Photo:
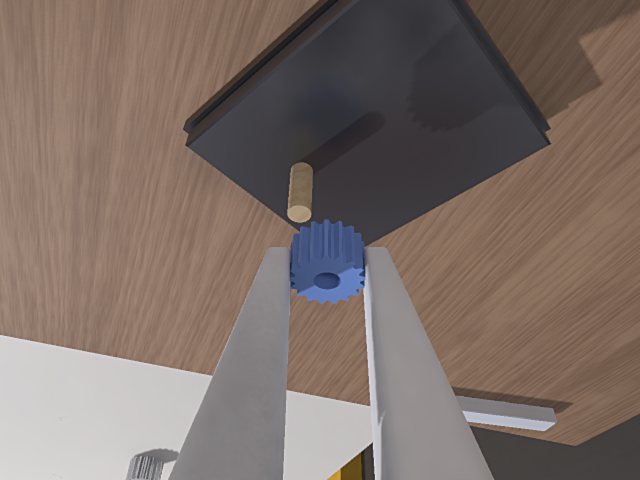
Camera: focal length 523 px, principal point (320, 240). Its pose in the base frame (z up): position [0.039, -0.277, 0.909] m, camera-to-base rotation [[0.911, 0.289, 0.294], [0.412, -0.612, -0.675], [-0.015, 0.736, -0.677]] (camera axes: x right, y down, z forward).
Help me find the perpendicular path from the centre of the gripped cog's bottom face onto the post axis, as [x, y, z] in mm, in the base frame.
[-9.7, -1.2, 0.0]
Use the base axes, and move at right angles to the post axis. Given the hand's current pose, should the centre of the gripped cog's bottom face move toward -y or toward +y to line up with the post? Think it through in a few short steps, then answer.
Move to the right ≈ -9.5 mm, along [0.92, 0.38, 0.00]
Move further from the camera ≈ -2.6 mm, along [0.38, -0.92, 0.00]
y: -9.5 × 0.38 + -2.6 × -0.92 = -1.2 mm
=> -y
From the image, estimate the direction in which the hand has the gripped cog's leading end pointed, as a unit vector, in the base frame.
[0.00, 0.00, -1.00]
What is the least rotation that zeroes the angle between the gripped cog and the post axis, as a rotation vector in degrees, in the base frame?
[0, 0, 0]
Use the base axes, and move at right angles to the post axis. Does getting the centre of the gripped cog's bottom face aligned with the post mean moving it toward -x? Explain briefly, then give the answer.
Move to the right ≈ -9.5 mm, along [0.92, 0.38, 0.00]
Move further from the camera ≈ -2.6 mm, along [0.38, -0.92, 0.00]
x: -9.5 × 0.92 + -2.6 × 0.38 = -9.7 mm
=> Yes
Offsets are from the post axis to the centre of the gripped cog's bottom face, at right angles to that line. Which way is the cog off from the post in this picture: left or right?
right
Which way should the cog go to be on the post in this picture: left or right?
left
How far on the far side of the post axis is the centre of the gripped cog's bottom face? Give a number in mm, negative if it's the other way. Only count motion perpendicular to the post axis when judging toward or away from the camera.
2.6
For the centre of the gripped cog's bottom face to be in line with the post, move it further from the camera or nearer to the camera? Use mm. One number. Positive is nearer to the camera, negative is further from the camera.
2.6
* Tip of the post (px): (299, 214)
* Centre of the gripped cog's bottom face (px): (327, 245)
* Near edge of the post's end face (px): (299, 205)
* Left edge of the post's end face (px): (287, 213)
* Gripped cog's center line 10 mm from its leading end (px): (327, 269)
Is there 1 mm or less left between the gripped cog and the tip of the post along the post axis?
No
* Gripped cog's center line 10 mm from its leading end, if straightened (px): (327, 269)
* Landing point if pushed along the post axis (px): (327, 220)
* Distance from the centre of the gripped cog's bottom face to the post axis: 9.8 mm
